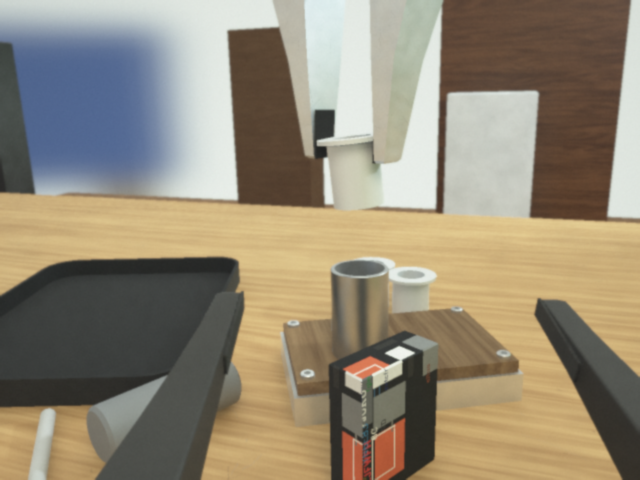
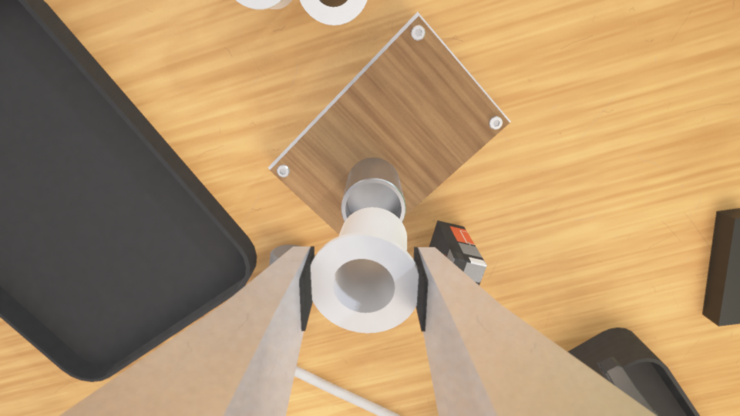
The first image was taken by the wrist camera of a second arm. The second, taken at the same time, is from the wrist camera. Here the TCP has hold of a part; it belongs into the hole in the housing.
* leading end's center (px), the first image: [359, 204]
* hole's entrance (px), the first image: [359, 267]
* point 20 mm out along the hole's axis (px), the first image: [359, 228]
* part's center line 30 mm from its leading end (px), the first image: [352, 141]
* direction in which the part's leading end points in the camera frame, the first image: [0.12, 0.96, 0.24]
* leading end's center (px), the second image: [373, 238]
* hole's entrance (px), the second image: [373, 209]
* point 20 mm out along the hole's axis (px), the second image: [373, 226]
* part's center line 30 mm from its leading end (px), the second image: [364, 282]
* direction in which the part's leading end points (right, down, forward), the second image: [0.10, -0.36, 0.93]
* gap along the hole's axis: 32 mm
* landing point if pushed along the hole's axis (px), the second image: [373, 209]
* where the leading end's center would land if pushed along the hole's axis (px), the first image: [359, 267]

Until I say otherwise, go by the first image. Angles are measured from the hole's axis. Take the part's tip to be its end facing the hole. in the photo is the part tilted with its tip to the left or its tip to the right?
right

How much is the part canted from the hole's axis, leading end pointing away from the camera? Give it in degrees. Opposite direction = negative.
-1
